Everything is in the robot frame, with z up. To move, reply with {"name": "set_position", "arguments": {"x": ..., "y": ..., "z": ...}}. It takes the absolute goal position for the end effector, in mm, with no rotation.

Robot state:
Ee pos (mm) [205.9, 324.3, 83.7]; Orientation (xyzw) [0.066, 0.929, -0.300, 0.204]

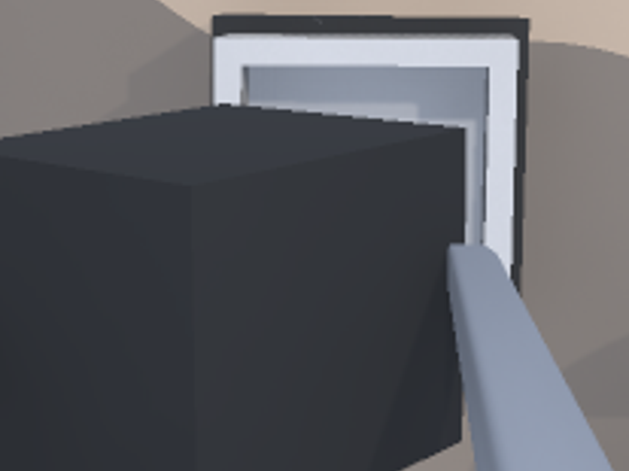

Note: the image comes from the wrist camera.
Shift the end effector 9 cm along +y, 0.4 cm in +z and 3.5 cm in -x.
{"name": "set_position", "arguments": {"x": 170.9, "y": 414.3, "z": 87.7}}
